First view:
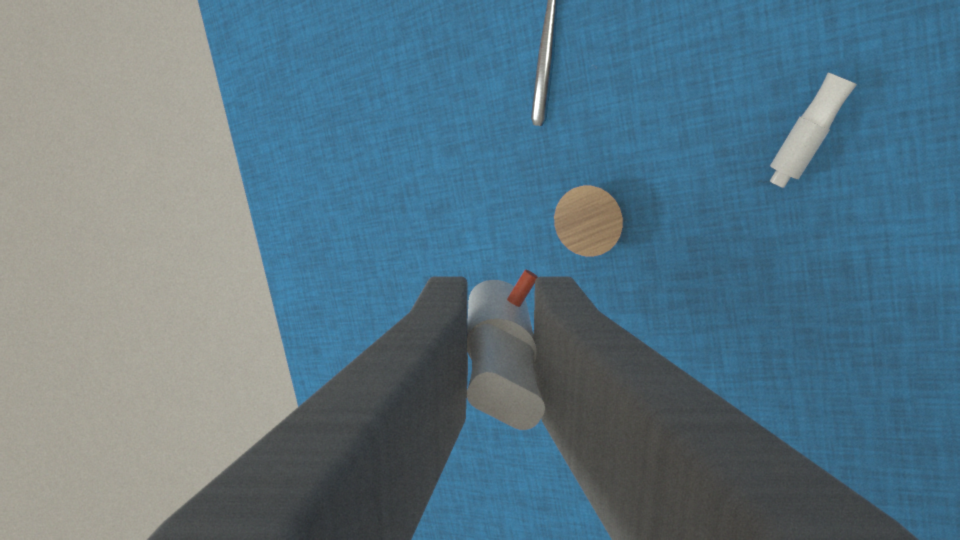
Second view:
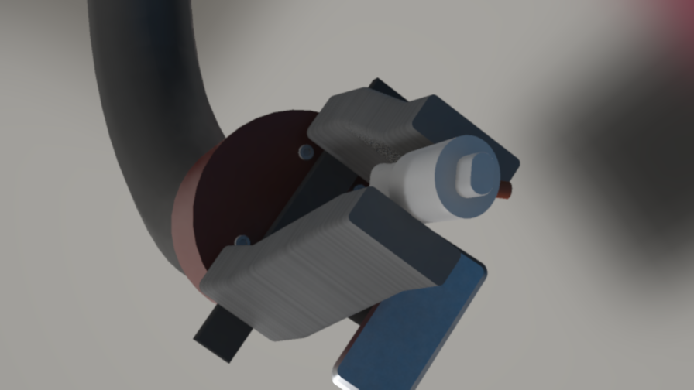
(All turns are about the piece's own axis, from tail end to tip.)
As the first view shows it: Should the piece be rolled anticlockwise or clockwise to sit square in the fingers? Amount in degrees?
anticlockwise, 29.6°

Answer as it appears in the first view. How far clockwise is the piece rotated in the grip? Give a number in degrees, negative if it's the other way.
29.6

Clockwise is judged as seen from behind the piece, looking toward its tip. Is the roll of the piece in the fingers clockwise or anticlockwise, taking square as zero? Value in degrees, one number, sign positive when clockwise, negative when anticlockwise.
29.6

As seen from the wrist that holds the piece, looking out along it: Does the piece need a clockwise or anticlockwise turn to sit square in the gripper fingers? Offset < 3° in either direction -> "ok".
anticlockwise
